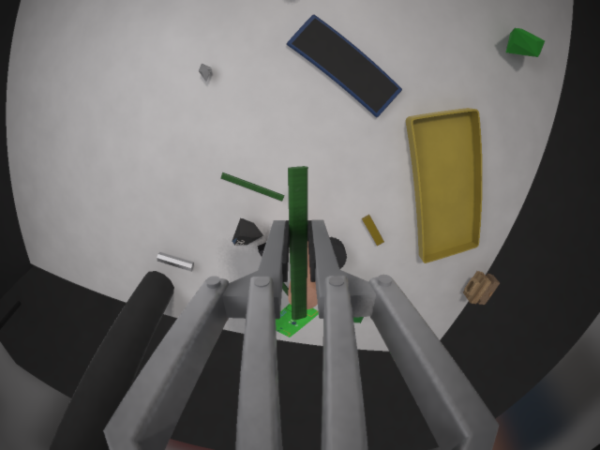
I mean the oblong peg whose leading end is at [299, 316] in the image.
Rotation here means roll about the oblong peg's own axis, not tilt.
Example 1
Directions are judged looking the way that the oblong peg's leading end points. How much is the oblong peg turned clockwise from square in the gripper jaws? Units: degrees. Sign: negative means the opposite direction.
-20
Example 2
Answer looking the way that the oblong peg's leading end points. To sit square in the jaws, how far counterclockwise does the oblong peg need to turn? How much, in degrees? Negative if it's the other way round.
-20
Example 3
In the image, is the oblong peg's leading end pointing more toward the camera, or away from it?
Away
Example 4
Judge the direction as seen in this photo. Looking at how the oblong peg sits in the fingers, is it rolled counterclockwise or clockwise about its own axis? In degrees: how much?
20° counterclockwise
